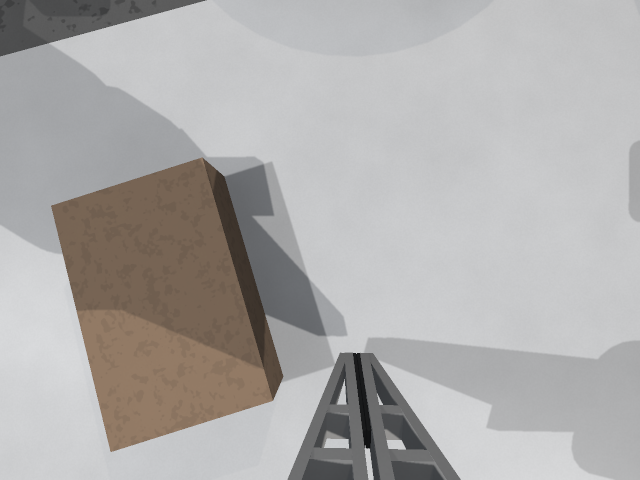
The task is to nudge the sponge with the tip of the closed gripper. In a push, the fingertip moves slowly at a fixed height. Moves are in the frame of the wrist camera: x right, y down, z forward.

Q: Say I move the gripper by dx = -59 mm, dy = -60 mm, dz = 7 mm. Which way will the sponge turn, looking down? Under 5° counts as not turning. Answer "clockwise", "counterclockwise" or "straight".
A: counterclockwise

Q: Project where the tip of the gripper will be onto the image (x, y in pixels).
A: (208, 205)
